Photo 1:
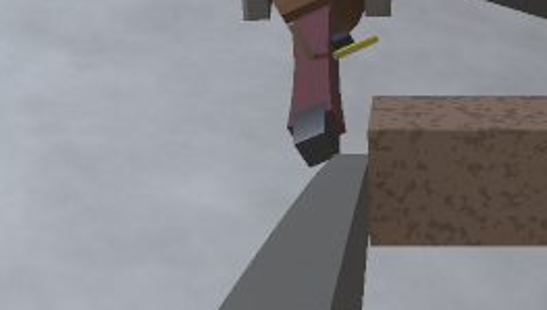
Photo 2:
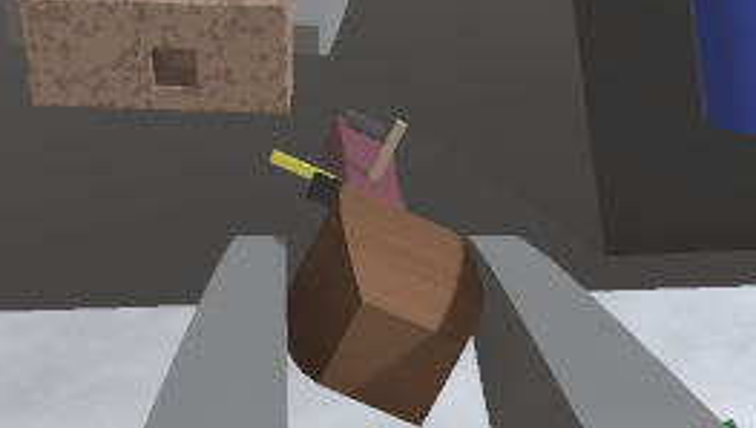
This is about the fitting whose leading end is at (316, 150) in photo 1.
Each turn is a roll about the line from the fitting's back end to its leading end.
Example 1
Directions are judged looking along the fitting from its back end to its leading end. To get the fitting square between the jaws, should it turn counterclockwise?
Yes
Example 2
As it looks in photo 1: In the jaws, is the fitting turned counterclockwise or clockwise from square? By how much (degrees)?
Counterclockwise, 24.9°
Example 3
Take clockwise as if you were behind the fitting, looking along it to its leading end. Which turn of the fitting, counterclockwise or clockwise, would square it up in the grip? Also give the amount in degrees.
Counterclockwise, 24.9°
